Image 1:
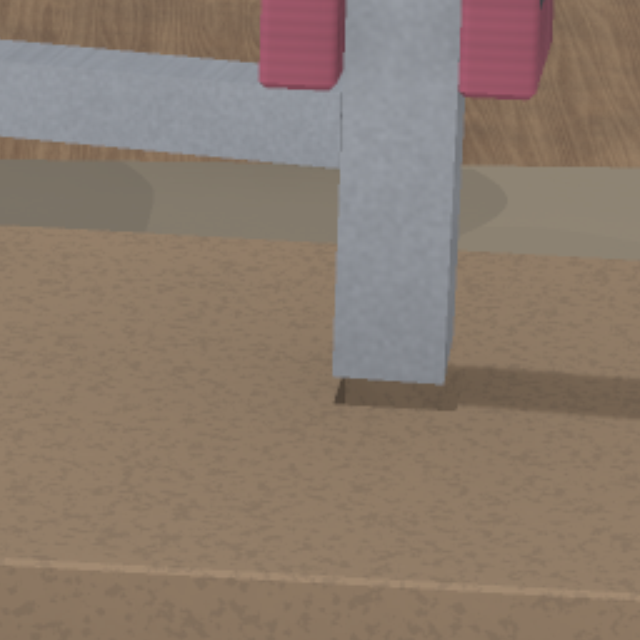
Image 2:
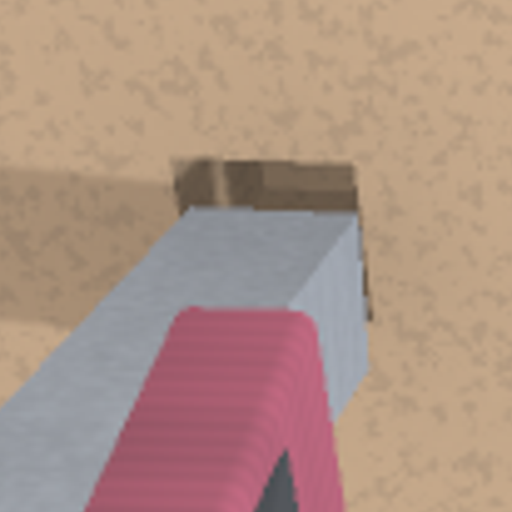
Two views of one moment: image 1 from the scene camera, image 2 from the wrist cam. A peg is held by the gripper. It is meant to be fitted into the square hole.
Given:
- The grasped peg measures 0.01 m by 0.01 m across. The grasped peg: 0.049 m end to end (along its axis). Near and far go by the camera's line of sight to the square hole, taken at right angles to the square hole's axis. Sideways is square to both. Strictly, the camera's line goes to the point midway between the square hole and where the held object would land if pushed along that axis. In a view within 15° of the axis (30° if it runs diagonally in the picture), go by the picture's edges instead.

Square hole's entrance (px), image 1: (400, 387)
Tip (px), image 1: (393, 354)
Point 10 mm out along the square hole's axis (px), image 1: (404, 281)
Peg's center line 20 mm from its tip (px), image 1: (402, 154)
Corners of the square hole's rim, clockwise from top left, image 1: (346, 364), (465, 371), (456, 411), (333, 404)
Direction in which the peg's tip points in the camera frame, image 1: [-0.07, 0.92, 0.38]
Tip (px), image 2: (281, 288)
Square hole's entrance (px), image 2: (273, 241)
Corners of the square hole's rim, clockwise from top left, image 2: (169, 157), (354, 163), (373, 322), (195, 316)
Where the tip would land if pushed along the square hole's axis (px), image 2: (291, 268)
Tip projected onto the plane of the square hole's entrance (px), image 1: (392, 380)
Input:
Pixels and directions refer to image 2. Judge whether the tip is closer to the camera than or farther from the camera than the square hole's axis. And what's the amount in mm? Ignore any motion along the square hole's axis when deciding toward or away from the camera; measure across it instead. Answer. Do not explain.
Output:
1 mm farther
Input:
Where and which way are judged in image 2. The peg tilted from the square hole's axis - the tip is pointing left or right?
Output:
Right
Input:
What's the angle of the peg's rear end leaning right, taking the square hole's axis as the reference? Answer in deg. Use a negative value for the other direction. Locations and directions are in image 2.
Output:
-5.3
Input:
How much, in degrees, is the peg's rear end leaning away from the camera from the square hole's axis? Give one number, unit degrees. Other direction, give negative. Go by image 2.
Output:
-7.2
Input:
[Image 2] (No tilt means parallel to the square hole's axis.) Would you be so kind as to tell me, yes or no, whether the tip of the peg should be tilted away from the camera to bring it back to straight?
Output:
No
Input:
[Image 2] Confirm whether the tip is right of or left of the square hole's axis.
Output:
Right
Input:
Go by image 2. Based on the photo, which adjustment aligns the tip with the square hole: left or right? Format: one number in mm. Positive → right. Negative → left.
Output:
-2
